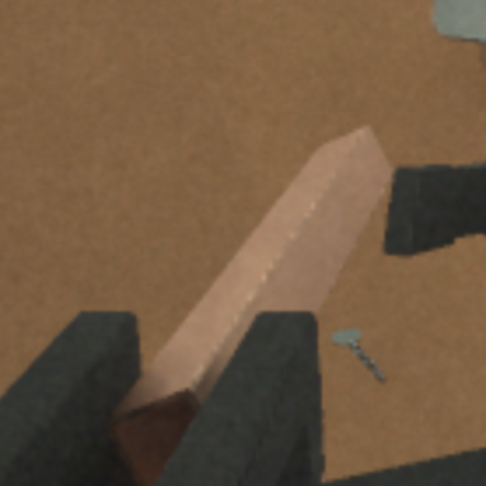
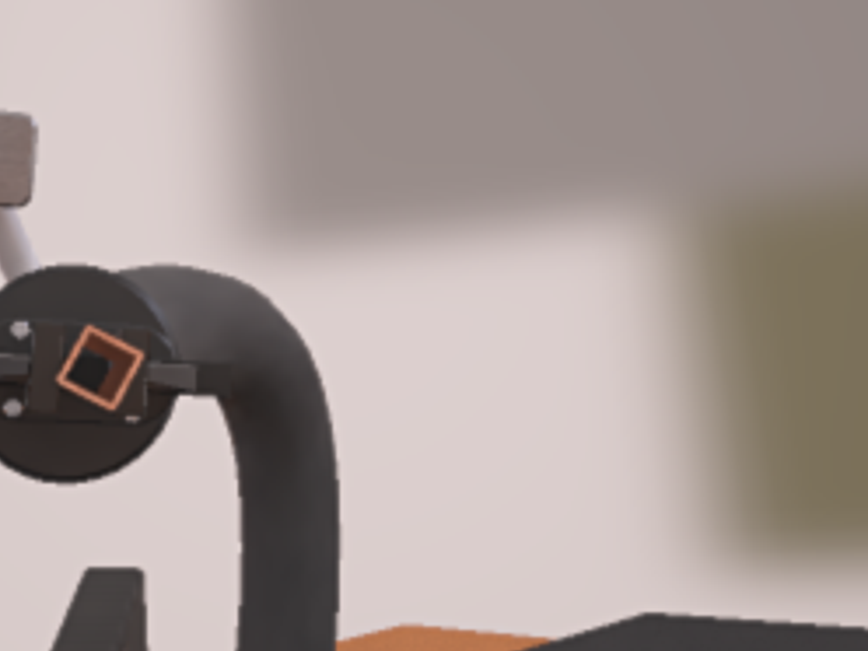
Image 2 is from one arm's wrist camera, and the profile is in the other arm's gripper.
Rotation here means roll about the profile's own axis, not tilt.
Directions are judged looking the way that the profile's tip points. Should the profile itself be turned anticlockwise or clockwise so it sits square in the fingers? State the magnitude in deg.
Clockwise, 24 degrees

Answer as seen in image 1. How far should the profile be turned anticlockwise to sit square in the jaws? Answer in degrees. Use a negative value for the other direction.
-24

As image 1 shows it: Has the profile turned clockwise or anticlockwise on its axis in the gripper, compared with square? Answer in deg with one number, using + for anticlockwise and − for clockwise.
24
